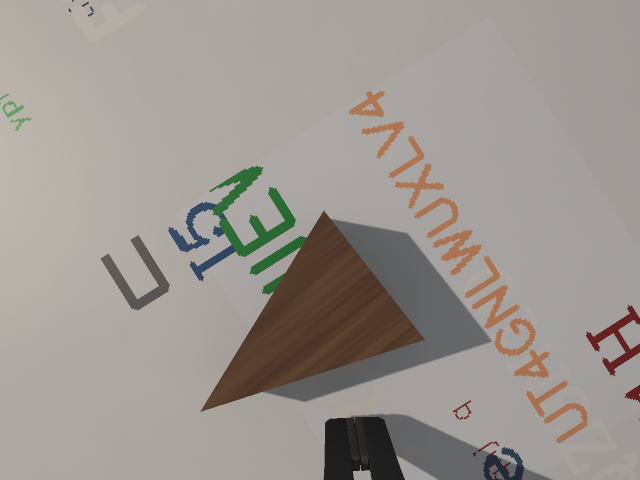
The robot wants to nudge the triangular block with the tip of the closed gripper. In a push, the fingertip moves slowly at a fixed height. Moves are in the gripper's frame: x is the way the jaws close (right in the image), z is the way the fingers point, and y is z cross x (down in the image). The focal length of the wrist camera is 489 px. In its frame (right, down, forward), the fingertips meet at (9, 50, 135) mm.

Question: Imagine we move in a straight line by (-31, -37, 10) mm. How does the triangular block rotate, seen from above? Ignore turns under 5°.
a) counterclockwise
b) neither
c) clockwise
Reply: c
